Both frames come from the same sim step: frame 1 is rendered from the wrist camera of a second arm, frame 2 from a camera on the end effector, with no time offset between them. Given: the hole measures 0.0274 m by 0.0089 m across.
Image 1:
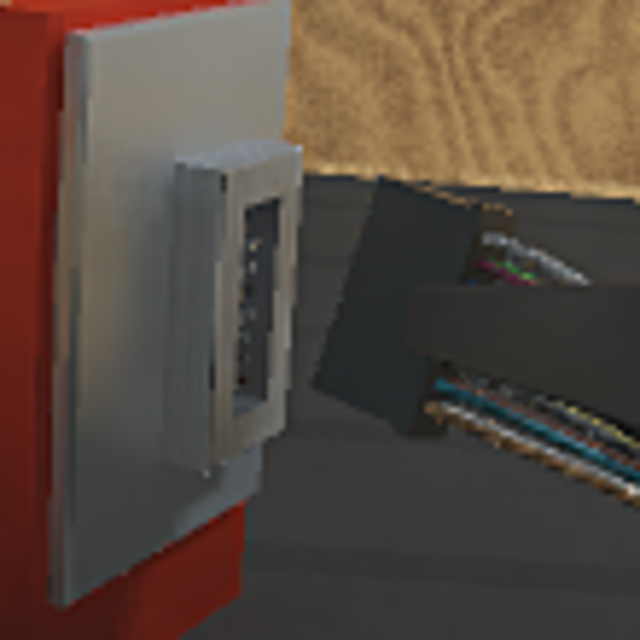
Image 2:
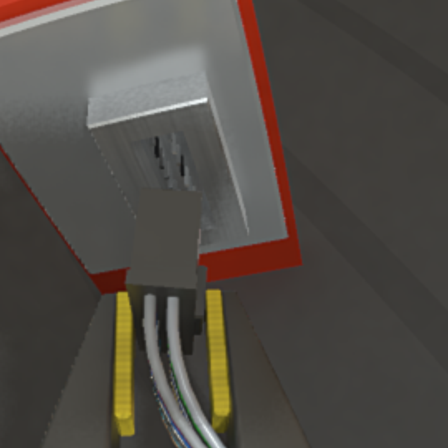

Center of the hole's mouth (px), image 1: (256, 308)
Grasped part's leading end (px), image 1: (362, 283)
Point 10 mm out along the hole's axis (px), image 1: (327, 323)
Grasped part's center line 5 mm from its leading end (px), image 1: (395, 297)
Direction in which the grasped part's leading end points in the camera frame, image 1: [-0.80, -0.38, 0.46]
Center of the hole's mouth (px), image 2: (177, 188)
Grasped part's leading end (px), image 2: (172, 234)
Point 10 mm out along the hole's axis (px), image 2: (180, 233)
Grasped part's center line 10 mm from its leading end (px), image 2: (166, 293)
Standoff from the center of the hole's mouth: 14.2 mm
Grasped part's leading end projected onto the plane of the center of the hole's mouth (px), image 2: (169, 166)
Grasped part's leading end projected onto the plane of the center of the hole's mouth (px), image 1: (260, 262)
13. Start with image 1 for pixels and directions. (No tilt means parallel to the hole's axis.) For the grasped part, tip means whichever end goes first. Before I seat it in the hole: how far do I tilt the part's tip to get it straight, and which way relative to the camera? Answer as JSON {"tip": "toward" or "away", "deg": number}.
{"tip": "toward", "deg": 7}
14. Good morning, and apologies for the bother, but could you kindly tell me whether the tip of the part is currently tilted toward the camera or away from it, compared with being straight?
Away
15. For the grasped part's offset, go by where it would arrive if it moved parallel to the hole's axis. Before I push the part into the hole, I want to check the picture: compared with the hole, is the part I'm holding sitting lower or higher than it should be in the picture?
higher
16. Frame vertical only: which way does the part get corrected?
Toward the bottom
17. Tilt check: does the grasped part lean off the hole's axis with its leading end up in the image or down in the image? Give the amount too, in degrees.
9° up
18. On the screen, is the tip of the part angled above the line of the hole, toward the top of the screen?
Yes
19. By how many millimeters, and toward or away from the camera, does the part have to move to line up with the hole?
1.7 mm away from the camera.
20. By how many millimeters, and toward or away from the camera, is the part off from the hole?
1.7 mm toward the camera.
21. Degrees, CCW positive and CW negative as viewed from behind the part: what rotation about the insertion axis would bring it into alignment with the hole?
14°
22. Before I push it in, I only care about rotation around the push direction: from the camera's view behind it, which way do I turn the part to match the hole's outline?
Counterclockwise
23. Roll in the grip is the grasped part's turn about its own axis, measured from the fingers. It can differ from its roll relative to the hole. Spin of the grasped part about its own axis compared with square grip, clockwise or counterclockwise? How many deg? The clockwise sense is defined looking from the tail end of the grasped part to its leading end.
0°
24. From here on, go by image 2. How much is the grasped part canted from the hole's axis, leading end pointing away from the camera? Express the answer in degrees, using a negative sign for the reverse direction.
-8
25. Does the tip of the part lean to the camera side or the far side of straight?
It leans to the camera side, by 8°.
